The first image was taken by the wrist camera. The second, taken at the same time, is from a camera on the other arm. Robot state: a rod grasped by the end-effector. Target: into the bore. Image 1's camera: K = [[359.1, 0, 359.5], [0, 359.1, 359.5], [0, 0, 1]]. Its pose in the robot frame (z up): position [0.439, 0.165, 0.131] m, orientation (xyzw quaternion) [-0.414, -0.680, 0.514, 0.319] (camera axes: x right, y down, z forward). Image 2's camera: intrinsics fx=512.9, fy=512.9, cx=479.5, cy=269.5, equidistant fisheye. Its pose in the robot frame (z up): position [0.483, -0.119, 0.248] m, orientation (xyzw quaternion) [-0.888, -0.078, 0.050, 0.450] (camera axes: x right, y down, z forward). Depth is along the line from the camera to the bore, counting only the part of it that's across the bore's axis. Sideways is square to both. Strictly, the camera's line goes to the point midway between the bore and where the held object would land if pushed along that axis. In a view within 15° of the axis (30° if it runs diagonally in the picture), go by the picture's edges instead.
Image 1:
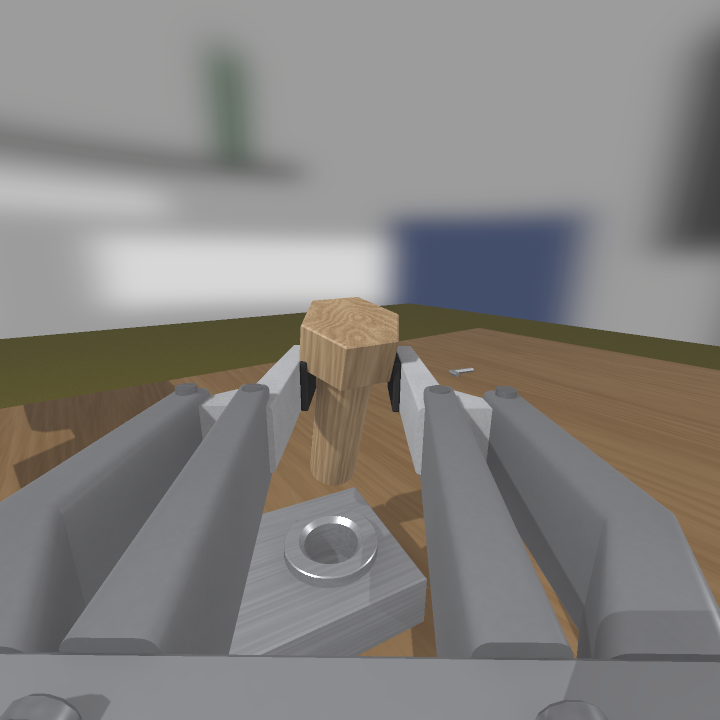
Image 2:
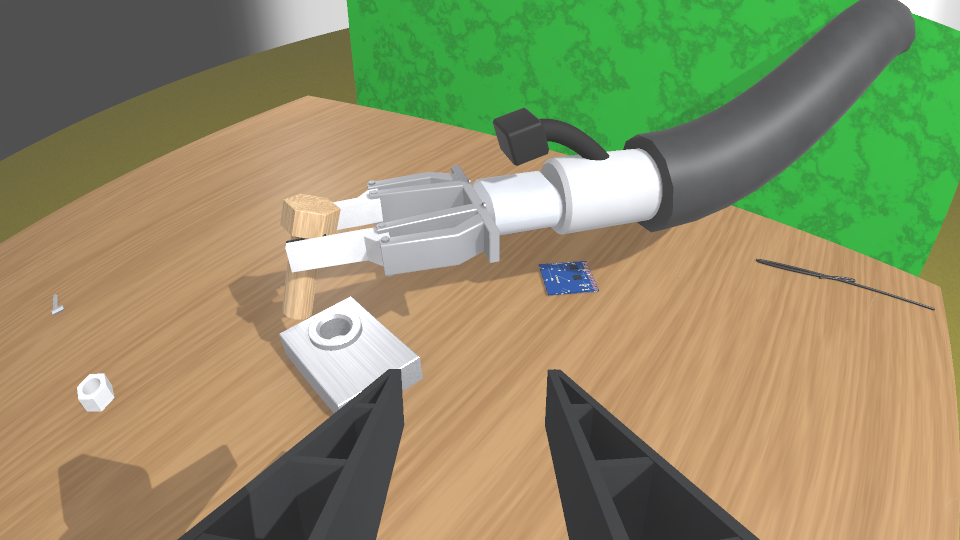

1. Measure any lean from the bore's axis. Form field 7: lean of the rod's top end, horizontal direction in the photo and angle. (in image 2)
Right, 20°

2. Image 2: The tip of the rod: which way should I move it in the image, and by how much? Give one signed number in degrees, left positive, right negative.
-20°

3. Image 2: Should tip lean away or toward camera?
away

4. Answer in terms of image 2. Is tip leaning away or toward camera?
toward
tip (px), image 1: (332, 466)
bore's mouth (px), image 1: (331, 538)
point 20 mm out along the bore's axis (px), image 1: (330, 494)
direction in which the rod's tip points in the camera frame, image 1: [-0.13, 0.81, 0.57]
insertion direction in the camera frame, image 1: [-0.01, 0.96, 0.27]
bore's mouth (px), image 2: (334, 326)
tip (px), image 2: (297, 311)
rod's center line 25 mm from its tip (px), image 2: (301, 277)
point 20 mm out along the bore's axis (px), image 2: (328, 303)
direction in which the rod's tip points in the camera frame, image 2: [-0.27, 0.88, 0.38]
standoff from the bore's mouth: 18.8 mm
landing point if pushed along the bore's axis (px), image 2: (303, 332)
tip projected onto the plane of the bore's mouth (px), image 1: (333, 503)
